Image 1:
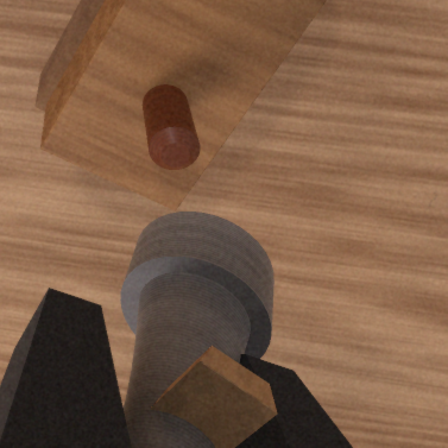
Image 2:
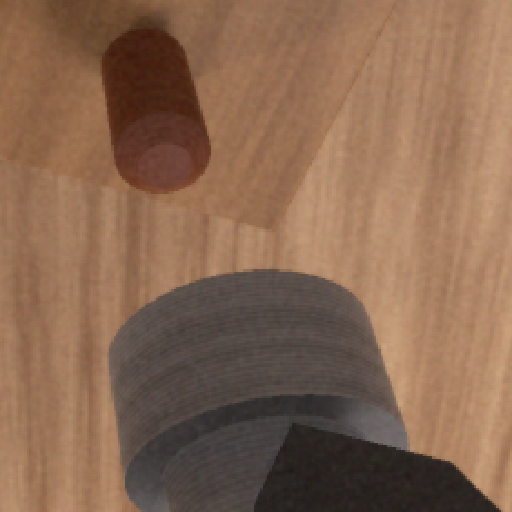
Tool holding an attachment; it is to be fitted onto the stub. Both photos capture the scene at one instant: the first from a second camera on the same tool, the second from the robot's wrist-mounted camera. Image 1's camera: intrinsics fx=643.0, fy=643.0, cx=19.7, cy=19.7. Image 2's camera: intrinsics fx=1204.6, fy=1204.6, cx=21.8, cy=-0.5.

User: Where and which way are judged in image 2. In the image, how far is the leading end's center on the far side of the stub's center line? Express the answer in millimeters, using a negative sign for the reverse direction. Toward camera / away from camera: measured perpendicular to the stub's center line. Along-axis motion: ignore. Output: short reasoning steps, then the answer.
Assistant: Image 2: leading end at [237, 344], stub at [165, 166]
Image 1: leading end at [202, 266], stub at [175, 155]
Let g be the gap along the axis, d the offset away from image 2's camera, and s the offset to the right in image 2
s ≈ 2.3 mm
In image 2 it looks 12.8 mm out along the axis: 0.58 g + 0.81 d - 0.02 s = 12.8
In image 1 it looks 0.4 mm across the axis (right is positive): -0.99 d - 0.13 s = 0.4
Solving: g = 23.1 mm, d = -0.7 mm
Answer: -0.7
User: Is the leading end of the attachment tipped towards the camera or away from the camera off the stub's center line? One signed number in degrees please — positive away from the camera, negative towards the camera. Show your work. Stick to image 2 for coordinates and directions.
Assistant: If it were straight, the attachment would be seen about 44° from end-on
It's seen about 60° from end-on
Its back end leans 60 - 44 = 16° away from the camera, so its leading end points towards the camera
Answer: -16
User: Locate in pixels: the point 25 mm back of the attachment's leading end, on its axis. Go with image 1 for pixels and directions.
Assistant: [169, 436]
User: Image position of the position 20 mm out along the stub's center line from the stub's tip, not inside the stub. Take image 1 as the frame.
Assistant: [192, 236]
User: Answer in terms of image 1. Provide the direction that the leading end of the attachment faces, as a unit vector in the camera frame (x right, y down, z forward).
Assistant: [0.37, -0.37, 0.85]
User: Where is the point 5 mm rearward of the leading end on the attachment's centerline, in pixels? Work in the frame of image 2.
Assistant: [252, 411]
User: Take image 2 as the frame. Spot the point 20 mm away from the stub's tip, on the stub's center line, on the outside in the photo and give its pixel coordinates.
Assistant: [199, 326]
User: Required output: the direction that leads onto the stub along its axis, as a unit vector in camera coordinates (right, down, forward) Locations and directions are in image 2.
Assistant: [-0.02, -0.45, 0.89]
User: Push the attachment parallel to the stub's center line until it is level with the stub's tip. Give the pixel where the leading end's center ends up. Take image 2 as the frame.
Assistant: [190, 153]
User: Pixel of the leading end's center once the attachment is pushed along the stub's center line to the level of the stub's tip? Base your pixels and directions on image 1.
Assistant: [180, 166]
